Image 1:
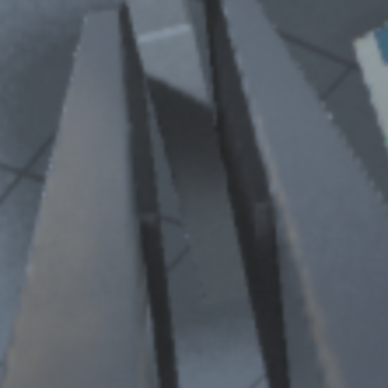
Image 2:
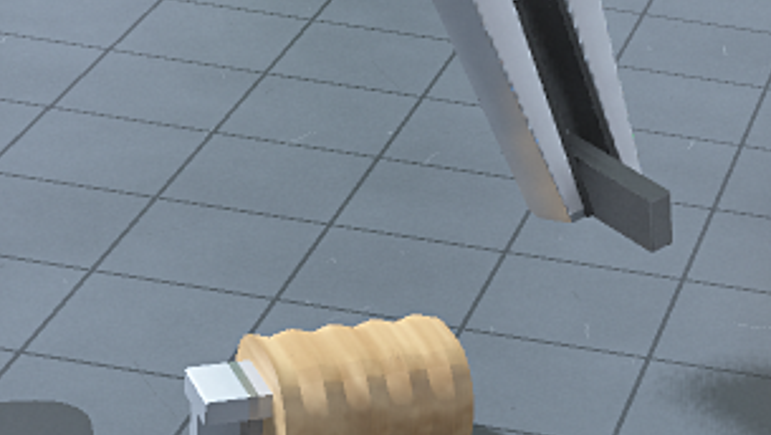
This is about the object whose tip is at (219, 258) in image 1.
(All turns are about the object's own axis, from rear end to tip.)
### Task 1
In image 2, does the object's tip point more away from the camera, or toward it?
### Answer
Toward
